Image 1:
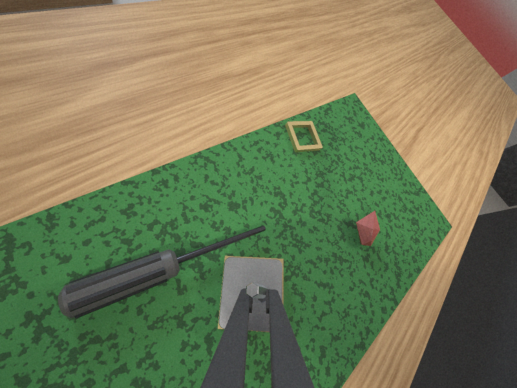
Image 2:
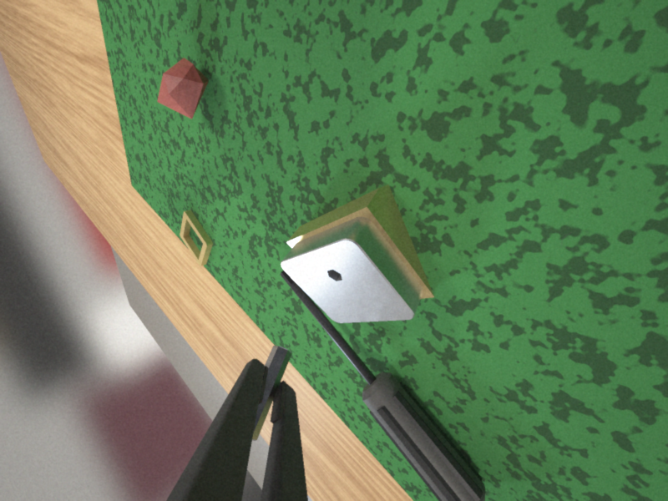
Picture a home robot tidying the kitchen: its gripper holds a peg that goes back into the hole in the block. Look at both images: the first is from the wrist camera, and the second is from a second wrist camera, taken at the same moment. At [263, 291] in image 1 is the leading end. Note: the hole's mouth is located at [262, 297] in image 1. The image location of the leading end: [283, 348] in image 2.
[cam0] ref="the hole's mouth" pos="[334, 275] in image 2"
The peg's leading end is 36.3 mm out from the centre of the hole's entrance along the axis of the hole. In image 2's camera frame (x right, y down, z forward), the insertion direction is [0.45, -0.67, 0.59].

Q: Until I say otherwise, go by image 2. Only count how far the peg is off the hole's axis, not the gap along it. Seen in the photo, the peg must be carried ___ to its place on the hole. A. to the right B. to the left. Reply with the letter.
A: A

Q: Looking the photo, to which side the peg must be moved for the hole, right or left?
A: Right

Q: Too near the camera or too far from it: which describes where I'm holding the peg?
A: Too far from it.

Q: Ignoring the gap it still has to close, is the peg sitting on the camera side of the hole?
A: No

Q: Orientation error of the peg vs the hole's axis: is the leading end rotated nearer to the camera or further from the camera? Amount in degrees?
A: nearer, 8°

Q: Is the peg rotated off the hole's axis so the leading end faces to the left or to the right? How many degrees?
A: left, 10°
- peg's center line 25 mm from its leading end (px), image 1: [253, 290]
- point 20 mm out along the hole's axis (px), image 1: [262, 298]
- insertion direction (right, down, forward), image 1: [0.02, 0.38, 0.93]
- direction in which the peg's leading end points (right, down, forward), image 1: [0.23, 0.41, 0.88]
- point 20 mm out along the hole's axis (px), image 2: [312, 312]
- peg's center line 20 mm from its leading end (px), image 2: [258, 407]
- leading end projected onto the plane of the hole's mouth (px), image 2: [327, 277]
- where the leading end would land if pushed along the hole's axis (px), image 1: [262, 290]
